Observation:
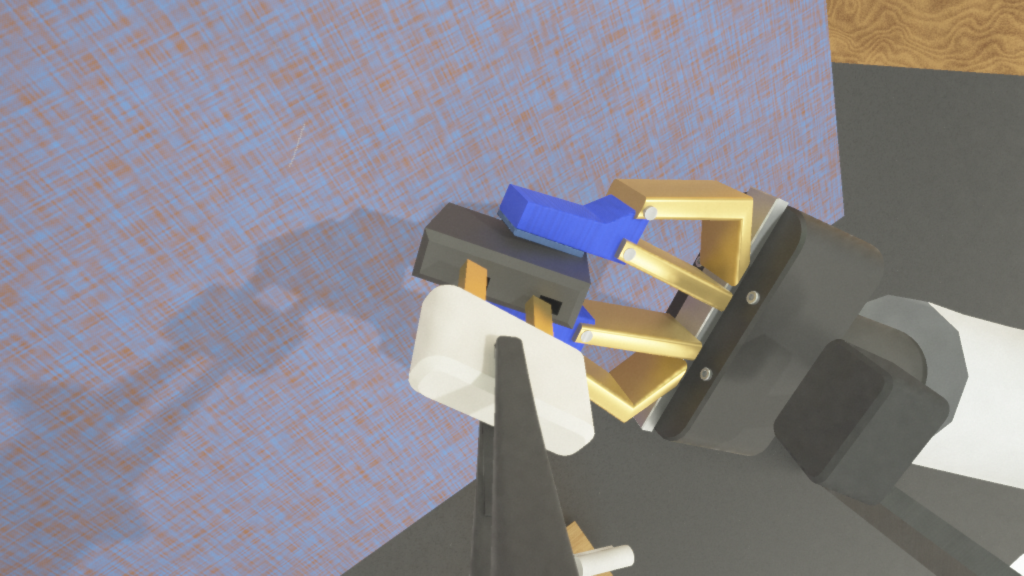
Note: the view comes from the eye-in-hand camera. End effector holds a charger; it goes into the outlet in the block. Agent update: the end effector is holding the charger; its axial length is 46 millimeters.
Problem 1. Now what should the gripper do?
Swing the charger's back end 9 degrees to the left and 17 degrees nearer to the camera, pivoting on its tip. Roll it 17 degrees anticlockwise, as seen from its back end. Shift the charger 2 mm to the right and 3 mm further from the camera. Then guide it straight in.

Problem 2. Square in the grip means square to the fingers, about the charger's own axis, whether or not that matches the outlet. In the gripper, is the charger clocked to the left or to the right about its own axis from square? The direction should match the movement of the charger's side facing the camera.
right

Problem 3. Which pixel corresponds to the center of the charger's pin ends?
[506, 286]

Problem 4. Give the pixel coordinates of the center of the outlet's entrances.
[513, 293]

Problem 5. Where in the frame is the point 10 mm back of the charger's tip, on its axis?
[506, 309]

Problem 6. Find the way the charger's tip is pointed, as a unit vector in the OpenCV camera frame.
[0.00, -0.62, 0.79]

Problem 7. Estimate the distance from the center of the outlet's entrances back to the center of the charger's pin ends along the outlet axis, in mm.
4

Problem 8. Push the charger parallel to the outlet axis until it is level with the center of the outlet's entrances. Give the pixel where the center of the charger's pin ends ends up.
[507, 281]
